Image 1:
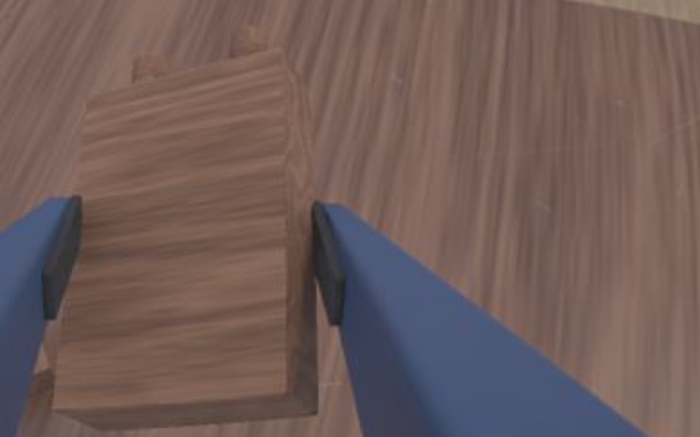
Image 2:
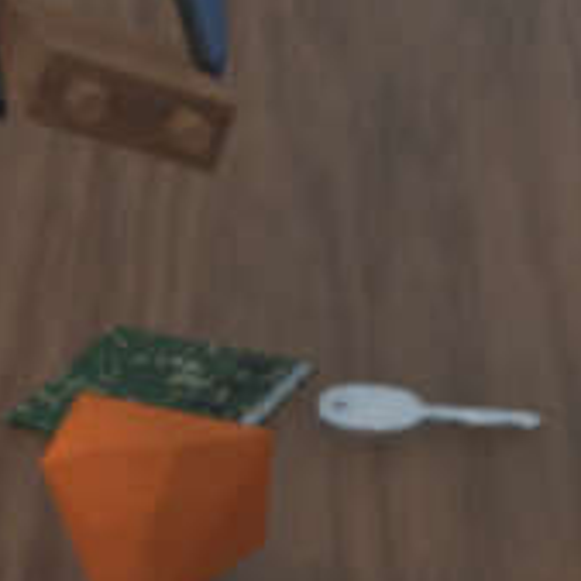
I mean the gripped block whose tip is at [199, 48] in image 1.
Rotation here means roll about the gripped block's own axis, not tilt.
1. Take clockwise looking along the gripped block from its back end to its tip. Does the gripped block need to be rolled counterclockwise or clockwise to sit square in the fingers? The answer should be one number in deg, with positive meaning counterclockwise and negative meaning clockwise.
-26
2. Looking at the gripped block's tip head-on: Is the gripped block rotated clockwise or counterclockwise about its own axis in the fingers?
clockwise
